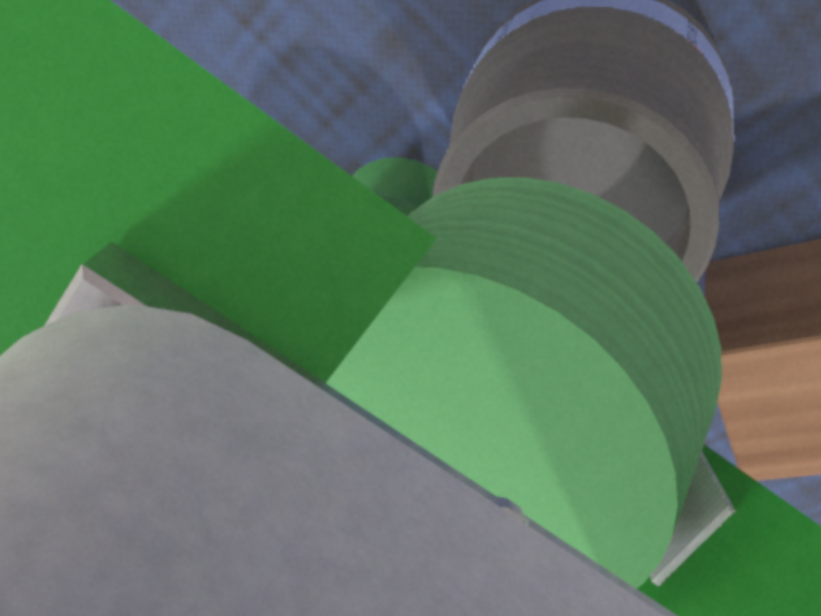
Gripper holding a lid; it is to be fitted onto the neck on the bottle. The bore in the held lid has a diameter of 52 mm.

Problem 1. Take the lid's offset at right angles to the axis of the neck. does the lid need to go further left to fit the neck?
no
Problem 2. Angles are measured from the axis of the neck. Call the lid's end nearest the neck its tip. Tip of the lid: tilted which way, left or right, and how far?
11.9° to the right
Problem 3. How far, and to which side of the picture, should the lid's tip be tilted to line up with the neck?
11.9° to the left
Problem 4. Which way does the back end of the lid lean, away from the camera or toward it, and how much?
Toward the camera, 4.7 degrees.
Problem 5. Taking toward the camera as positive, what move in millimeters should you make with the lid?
1.5 mm
